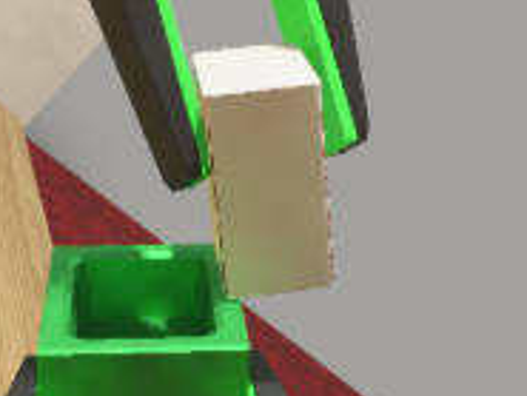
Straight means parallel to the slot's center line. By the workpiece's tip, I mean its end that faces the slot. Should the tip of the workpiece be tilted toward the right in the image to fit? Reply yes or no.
no
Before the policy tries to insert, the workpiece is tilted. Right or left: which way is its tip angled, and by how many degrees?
Right, 6 degrees
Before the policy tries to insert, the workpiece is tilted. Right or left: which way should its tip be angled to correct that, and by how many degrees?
Left, 6 degrees
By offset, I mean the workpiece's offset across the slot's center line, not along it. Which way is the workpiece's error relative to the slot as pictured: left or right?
Right
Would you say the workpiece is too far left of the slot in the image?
No
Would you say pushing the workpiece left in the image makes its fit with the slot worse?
No
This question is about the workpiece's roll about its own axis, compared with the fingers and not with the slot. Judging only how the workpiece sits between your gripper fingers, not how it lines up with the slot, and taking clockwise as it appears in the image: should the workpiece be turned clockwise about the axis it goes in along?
No
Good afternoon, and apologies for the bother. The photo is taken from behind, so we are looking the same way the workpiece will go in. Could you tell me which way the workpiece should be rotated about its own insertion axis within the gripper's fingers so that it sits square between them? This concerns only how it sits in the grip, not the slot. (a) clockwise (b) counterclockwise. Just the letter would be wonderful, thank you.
b
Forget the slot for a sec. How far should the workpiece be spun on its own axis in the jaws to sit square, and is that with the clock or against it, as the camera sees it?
18 degrees against the clock
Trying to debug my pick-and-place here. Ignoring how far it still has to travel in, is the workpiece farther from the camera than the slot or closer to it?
Farther
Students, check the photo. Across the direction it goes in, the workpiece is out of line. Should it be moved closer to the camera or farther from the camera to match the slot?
Closer
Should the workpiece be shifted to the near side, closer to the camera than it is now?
Yes
